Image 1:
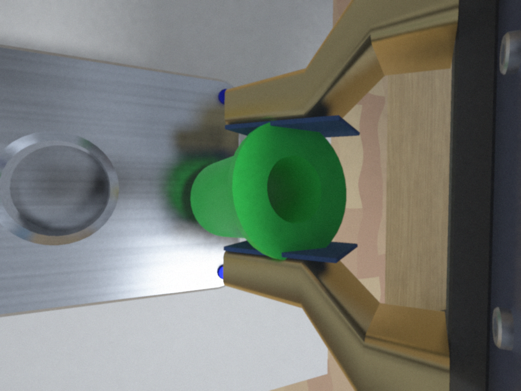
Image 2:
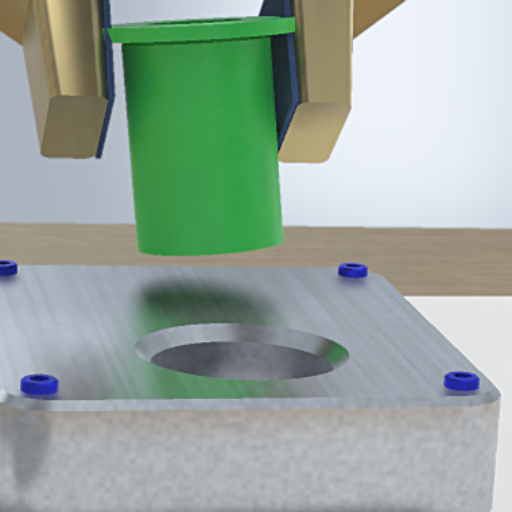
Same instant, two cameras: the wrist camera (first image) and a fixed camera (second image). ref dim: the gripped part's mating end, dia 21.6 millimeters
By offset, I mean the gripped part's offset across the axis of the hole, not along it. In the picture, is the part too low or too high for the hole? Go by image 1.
It's too low in the picture.
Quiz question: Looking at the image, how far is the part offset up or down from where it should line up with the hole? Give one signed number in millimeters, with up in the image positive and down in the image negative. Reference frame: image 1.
-3.1 mm
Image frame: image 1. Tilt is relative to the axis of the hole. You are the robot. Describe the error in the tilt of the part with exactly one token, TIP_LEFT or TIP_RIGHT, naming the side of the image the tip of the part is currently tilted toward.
TIP_LEFT
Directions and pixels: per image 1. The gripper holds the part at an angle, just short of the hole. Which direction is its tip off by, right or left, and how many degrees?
Left, 6 degrees
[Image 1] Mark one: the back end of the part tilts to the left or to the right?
right
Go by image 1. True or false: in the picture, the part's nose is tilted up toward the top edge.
False
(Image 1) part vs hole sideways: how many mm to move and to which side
42.3 mm, left
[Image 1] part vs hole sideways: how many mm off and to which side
42.3 mm, right
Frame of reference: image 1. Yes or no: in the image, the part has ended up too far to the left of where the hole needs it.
No
